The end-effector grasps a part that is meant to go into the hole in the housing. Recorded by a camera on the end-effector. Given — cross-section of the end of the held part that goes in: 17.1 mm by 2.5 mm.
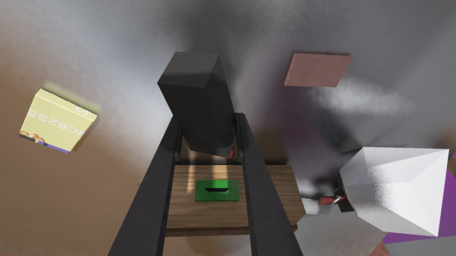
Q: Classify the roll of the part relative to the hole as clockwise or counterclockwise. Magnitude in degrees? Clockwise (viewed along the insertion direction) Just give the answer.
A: clockwise, 18 degrees
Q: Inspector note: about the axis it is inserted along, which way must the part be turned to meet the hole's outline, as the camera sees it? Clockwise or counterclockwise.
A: counterclockwise
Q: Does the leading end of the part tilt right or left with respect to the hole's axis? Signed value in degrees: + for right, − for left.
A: 11
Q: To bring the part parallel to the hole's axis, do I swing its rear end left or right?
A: right
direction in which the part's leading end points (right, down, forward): [0.14, 0.52, 0.84]
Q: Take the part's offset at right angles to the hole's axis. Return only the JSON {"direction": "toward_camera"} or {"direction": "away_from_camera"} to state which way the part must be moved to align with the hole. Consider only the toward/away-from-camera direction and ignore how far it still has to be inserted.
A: {"direction": "toward_camera"}
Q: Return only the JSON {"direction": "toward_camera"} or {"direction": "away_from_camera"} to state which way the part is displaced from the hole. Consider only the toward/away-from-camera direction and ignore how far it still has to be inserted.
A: {"direction": "away_from_camera"}
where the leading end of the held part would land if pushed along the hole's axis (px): [219, 179]
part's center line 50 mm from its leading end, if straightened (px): [227, 84]
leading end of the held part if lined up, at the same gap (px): [219, 166]
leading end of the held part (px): [221, 155]
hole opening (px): [217, 189]
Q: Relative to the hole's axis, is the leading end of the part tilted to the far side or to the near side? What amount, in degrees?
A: far side, 11 degrees
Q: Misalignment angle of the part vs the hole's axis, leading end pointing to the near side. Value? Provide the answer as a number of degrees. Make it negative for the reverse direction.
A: -11
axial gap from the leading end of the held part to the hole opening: 30.2 mm
